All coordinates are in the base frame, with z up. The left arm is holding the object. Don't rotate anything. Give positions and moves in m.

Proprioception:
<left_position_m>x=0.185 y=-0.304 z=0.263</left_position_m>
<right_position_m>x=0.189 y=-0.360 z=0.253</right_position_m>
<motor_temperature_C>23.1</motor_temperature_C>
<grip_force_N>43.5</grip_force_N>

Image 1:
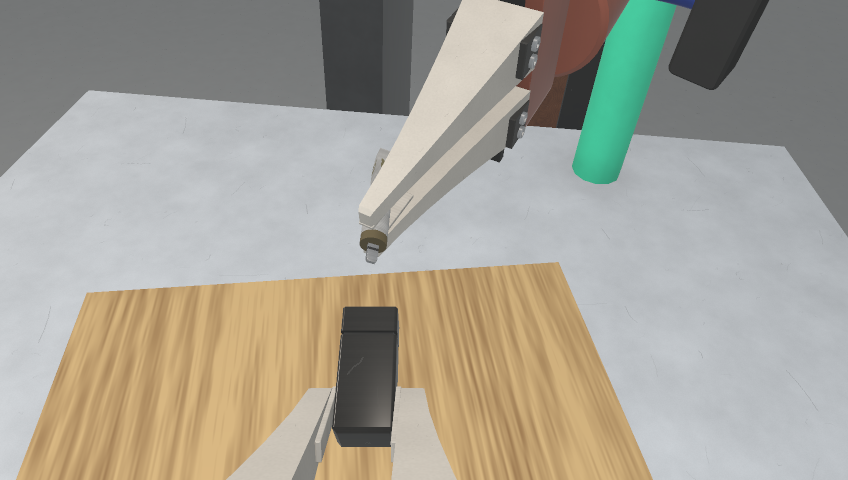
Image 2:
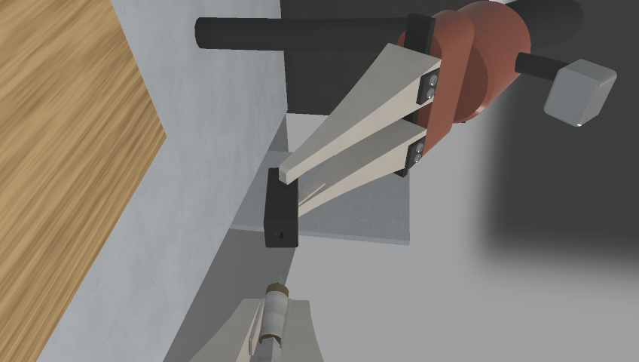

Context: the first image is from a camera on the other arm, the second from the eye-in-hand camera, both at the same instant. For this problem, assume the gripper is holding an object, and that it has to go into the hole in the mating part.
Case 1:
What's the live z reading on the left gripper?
0.263 m
